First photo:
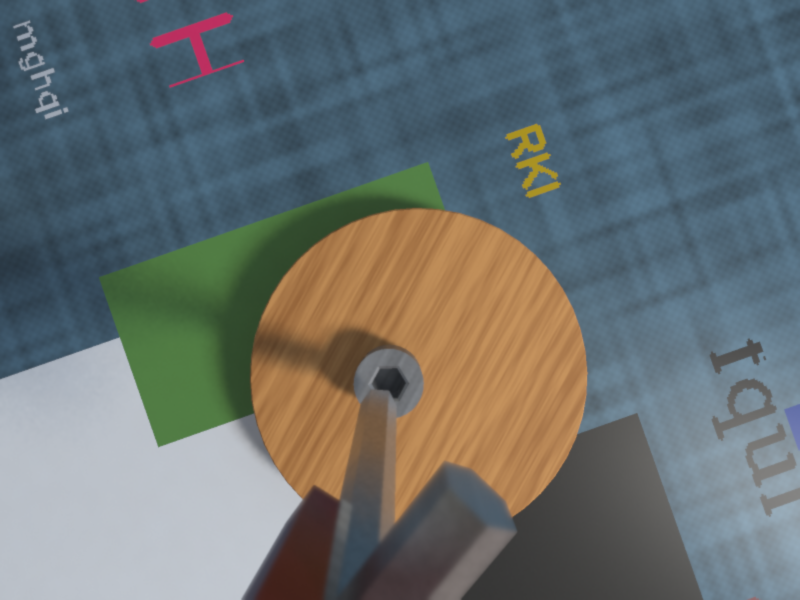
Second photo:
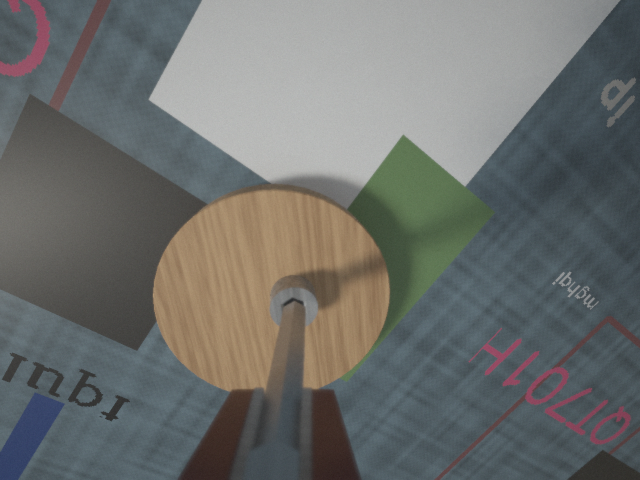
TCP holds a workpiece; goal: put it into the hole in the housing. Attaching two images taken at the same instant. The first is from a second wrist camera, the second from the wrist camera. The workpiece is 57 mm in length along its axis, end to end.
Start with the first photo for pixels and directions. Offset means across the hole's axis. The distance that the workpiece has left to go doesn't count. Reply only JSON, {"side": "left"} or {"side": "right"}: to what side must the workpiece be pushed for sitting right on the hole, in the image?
{"side": "right"}

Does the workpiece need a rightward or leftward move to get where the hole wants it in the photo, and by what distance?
Rightward, 2 mm

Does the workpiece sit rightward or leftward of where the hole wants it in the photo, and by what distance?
Leftward, 2 mm

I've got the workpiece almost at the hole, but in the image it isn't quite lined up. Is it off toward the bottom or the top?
bottom

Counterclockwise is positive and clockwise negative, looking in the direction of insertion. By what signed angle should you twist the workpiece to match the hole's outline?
+6°

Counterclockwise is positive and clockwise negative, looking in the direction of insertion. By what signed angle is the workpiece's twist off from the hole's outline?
-6°

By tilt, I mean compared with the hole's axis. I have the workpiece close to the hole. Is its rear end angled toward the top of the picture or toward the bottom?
Bottom

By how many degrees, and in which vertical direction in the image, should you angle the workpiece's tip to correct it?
10° down

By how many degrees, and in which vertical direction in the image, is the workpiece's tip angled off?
10° up
